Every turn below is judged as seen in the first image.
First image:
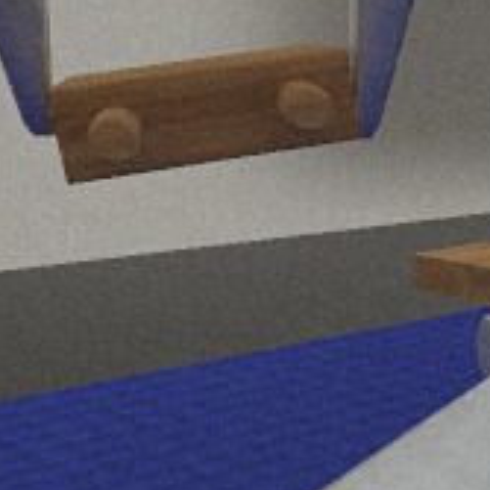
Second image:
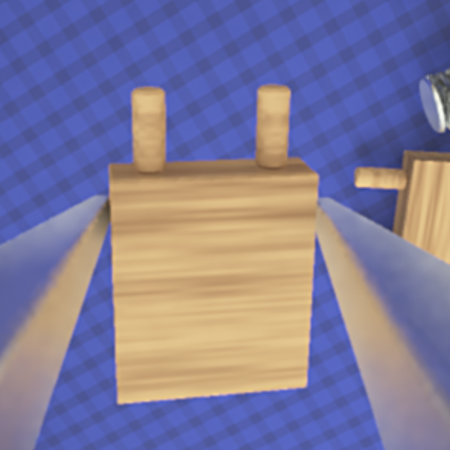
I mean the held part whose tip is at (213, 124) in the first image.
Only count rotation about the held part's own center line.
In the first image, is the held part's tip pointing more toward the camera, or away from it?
Toward
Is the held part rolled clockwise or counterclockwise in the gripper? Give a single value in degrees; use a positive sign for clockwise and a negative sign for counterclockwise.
-9
